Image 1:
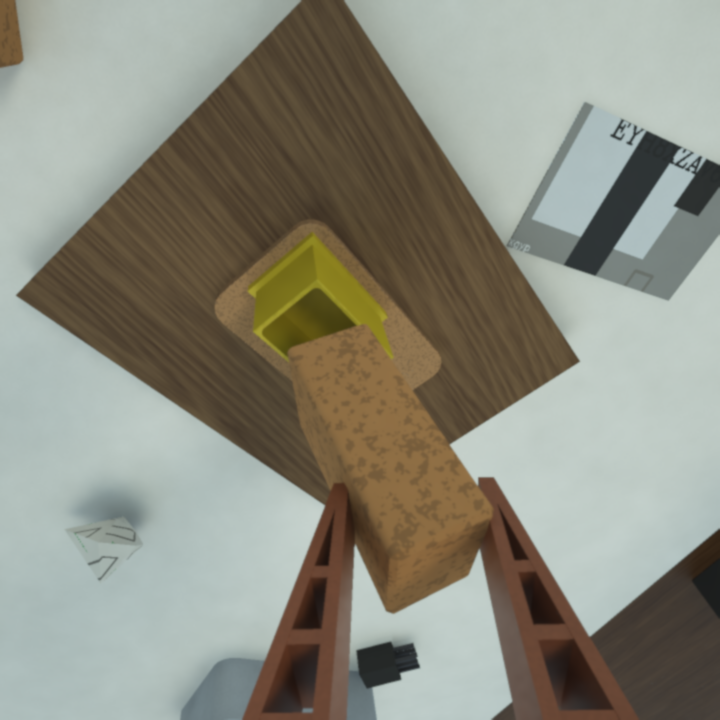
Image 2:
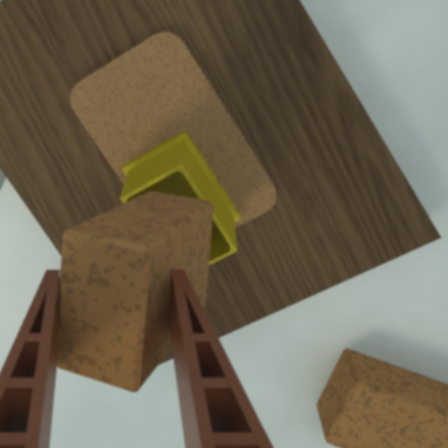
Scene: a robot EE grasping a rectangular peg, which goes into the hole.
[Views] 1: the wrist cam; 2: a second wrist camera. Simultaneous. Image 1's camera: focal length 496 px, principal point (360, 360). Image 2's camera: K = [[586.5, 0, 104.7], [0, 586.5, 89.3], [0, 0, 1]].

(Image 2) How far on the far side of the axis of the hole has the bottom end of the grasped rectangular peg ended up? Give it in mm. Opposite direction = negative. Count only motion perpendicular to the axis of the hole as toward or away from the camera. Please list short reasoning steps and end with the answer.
Image 2: tip at (176, 247), hole at (178, 224)
Image 1: tip at (330, 375), hole at (326, 345)
Let g be the gap along the axis, d the offset away from image 2's camera, and s the offset to the right in image 2
s ≈ 0.0 mm
In image 2 it looks 7.1 mm out along the axis: 0.45 g + 0.89 d = 7.1
In image 1 it looks 8.5 mm out along the axis: 0.55 g - 0.84 d - 0.03 s = 8.5
Solving: g = 15.6 mm, d = 0.1 mm
Final answer: 0.1
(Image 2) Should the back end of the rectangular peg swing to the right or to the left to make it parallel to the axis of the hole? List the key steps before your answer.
Tip at (176, 247)
50 mm back along its center line: (113, 298)
If it were straight, that would be at (168, 351)
The difference has a component of 59.2 px to the left
At about 4.15 px/mm, that's 59.2 / 4.15 = 14.3 mm
Its back end leans asin(14.3 / 50) = 17° that way, so its tip points to the right
Final answer: right
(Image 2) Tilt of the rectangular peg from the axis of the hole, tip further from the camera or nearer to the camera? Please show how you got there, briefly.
Tip at (176, 247)
50 mm back along its center line: (113, 298)
If it were straight, that would be at (168, 351)
The difference has a component of 36.6 px nearer to the camera
At about 3.59 px/mm, that's 36.6 / 3.59 = 10.2 mm
Its back end leans asin(10.2 / 50) = 12° that way, so its tip points further from the camera
Final answer: further
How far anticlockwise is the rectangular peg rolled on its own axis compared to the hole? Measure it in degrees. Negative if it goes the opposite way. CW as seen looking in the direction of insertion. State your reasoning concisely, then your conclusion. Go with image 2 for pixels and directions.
Across its tip, its midline runs from (147, 241) to (206, 253)
Matched to the hole, that would run from (150, 259) to (203, 234)
So it's rolled about 34° clockwise
Final answer: -34
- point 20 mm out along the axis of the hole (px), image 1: (332, 385)
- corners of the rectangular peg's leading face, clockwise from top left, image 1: (290, 347), (362, 323), (363, 398), (302, 421)
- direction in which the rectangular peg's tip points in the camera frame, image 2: [0.42, -0.01, 0.91]
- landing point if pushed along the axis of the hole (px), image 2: (178, 225)
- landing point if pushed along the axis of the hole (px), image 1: (326, 345)
